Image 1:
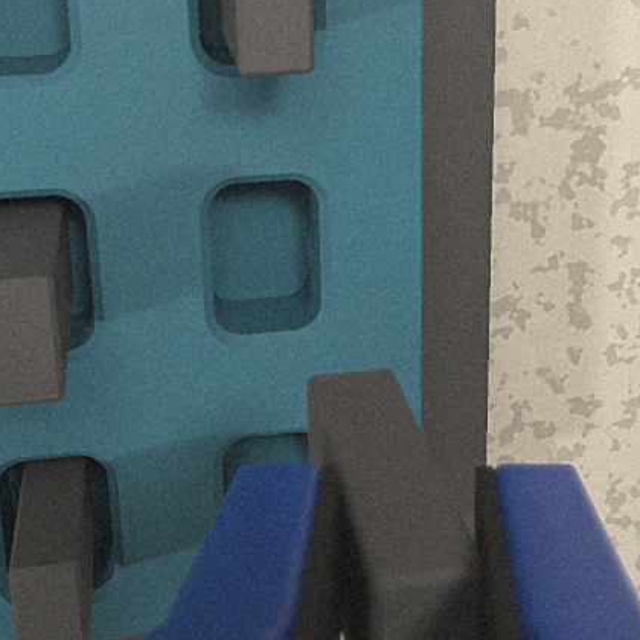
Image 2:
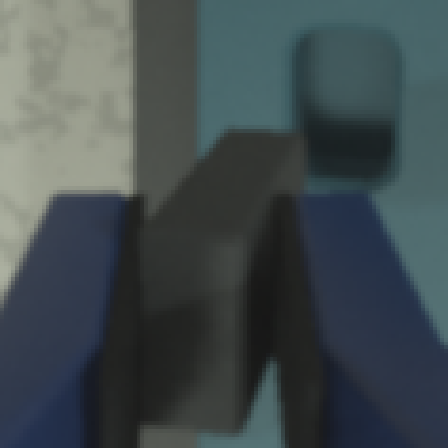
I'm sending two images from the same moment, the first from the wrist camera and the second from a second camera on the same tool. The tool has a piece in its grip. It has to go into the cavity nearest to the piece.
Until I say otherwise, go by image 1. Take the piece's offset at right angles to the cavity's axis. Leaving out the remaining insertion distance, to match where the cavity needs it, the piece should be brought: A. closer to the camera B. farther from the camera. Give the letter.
A

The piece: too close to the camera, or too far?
Too far

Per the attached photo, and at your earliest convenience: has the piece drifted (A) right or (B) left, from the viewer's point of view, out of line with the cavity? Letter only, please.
A

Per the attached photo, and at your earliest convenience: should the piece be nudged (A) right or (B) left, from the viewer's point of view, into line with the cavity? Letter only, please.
B

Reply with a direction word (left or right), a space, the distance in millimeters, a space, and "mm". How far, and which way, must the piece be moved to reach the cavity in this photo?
left 2.9 mm
